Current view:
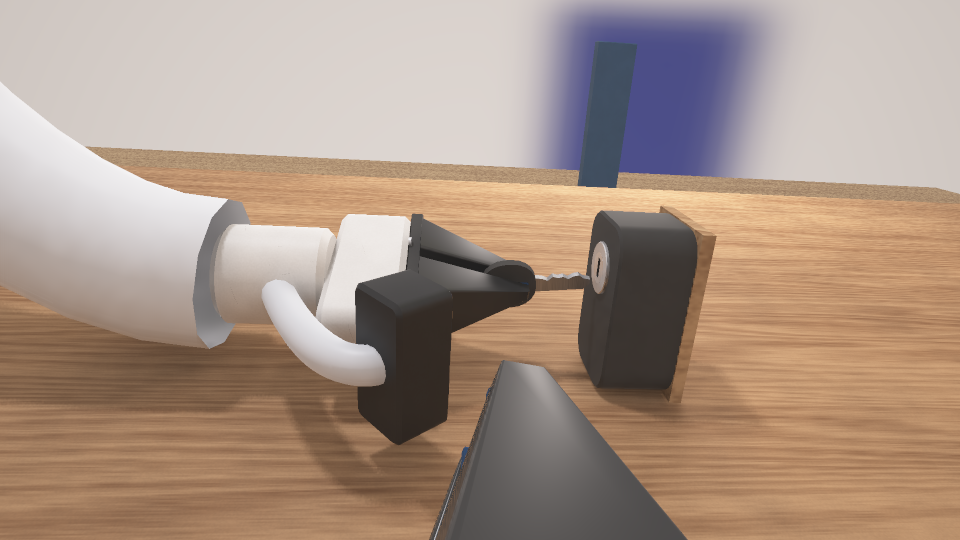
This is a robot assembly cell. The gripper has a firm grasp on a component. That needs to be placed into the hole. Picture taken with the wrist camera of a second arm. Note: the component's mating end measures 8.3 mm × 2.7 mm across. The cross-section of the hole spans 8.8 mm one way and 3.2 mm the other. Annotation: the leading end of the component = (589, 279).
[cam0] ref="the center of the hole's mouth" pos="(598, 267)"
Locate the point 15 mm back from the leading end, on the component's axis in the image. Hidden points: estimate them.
(557, 281)

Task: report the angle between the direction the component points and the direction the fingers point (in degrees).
7

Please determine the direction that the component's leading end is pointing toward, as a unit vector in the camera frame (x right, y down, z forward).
[1.00, -0.06, 0.01]

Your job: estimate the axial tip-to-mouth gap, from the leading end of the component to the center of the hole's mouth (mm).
1.8

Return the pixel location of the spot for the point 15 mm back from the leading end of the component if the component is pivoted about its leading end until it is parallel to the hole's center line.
(557, 278)

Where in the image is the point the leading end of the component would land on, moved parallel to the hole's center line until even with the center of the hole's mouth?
(593, 279)

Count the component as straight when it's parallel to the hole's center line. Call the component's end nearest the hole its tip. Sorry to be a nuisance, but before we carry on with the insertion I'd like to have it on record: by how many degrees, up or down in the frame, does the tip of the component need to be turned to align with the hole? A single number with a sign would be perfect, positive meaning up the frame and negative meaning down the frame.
-5°

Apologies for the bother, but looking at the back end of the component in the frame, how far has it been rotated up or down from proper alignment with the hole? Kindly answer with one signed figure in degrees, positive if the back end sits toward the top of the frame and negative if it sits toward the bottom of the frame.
-5°

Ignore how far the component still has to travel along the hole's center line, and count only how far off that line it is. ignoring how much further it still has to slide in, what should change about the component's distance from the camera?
make it closer

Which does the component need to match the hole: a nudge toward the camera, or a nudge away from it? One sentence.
It needs a nudge toward the camera.

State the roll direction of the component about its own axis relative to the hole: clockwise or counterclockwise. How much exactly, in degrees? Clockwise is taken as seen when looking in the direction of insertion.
17° clockwise
